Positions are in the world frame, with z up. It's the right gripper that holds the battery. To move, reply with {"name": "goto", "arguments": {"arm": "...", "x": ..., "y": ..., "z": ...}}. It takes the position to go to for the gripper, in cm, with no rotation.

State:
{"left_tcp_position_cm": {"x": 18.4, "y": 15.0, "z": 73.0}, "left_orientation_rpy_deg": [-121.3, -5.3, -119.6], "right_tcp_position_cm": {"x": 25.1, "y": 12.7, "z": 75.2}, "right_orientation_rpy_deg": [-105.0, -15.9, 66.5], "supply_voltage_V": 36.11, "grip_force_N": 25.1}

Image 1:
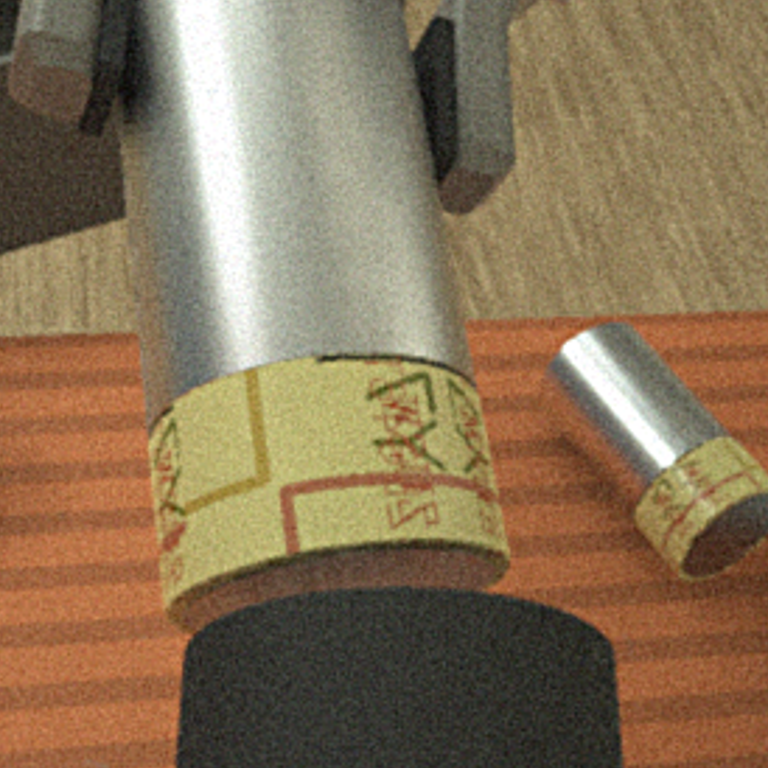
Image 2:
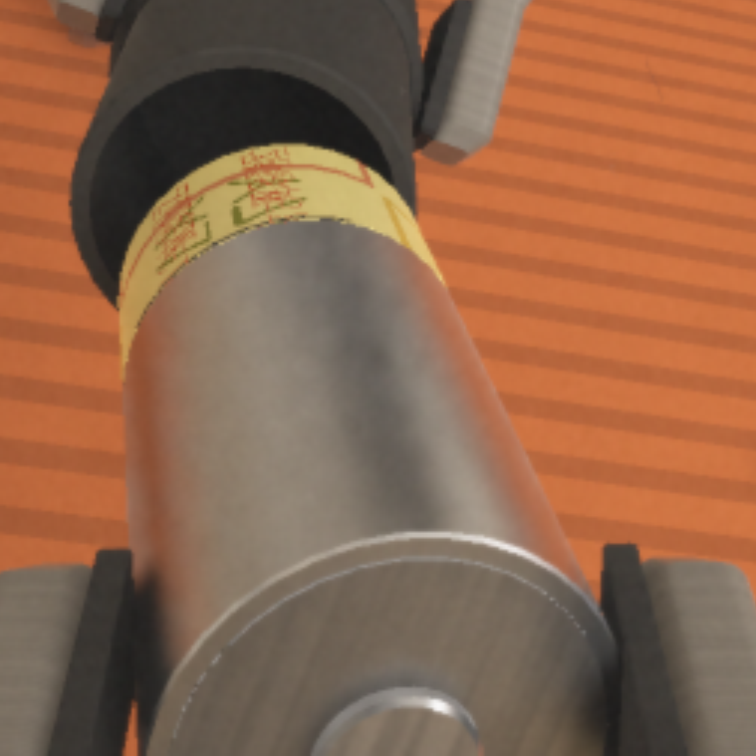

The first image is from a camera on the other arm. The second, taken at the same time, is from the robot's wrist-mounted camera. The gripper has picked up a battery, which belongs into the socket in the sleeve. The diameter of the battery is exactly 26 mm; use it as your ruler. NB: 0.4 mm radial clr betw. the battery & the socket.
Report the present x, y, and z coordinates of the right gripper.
{"x": 25.1, "y": 12.7, "z": 75.2}
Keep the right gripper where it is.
{"name": "goto", "arguments": {"arm": "right", "x": 25.1, "y": 12.7, "z": 75.2}}
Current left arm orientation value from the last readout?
[-121.3, -5.3, -119.6]
